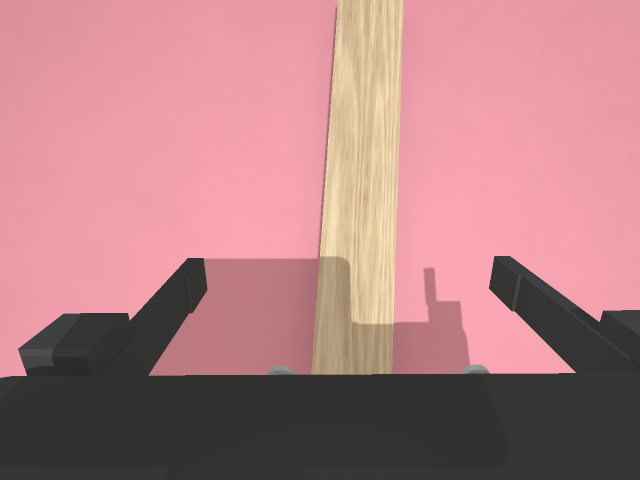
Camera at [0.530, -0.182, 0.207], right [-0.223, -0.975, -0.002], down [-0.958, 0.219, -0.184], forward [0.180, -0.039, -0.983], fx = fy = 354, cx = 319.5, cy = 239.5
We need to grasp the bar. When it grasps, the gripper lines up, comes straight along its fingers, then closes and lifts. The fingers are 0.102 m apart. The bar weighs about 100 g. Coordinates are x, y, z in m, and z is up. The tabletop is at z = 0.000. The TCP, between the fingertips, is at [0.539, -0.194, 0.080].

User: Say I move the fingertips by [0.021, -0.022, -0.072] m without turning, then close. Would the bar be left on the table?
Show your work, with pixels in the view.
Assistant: Open fingertips: [278, 240] and [457, 239]
Their height above the table: 0.008 m
Way in: clear.
The fingers overlap it by 0.012 m from their tips.
Width at the pads: 0.041 m
Once gripped, the pads press on it head-on.
Weight: about 100 g
Center of mass: [359, 207]
The pads can hold that.
Answer: No.

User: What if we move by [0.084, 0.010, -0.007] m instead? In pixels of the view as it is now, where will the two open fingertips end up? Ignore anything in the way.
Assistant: [154, 84] and [398, 83]

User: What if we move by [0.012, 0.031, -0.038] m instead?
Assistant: [160, 271] and [379, 269]
